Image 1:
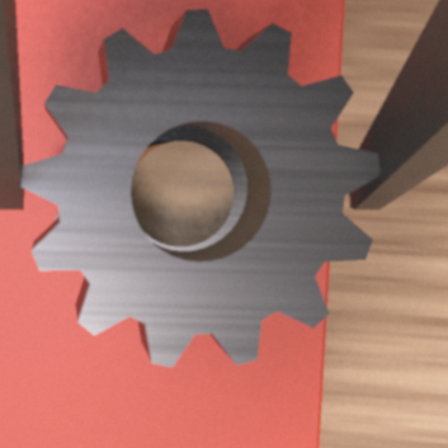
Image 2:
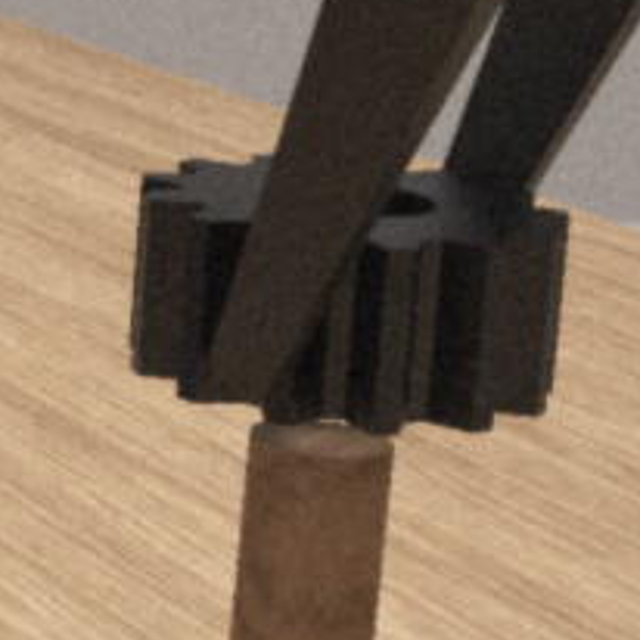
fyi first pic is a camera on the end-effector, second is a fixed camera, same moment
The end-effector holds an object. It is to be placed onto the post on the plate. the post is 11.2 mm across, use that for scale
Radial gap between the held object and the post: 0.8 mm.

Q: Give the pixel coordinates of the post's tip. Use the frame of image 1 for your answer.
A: (180, 194)
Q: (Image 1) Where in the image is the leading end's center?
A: (184, 188)
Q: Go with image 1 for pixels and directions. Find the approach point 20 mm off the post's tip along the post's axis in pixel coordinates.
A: (194, 201)
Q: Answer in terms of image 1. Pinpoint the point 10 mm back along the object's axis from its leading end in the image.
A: (196, 190)
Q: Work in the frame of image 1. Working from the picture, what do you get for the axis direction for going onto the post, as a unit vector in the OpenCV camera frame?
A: [0.04, -0.10, 0.99]
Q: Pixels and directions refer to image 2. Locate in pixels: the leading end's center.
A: (337, 373)
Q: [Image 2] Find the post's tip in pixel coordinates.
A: (321, 437)
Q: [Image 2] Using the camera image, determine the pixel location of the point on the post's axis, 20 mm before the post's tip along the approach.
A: (347, 184)
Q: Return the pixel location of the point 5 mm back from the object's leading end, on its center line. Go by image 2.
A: (342, 310)
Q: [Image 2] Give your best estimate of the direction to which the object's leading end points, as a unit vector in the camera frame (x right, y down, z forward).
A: [-0.05, 0.98, 0.18]
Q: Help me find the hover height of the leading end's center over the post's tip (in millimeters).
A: 5.3
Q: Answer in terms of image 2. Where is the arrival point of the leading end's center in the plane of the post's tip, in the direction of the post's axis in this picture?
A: (330, 440)
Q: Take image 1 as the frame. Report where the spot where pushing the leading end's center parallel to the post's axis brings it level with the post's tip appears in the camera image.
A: (181, 187)
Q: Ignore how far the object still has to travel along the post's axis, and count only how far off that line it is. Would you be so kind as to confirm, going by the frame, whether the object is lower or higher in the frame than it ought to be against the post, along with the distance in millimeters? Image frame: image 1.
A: Higher, 0.8 mm
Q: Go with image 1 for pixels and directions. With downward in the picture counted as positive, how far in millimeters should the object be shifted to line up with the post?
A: +0.8 mm
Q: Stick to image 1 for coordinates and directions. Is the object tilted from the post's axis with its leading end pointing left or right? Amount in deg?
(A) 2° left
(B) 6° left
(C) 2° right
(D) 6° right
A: A
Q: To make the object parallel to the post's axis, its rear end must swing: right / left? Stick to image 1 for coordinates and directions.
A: left
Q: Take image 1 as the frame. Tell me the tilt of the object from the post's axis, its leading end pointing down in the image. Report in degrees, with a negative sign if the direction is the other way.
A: 0
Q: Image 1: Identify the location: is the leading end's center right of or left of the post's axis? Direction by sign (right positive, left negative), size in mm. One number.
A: 0.0
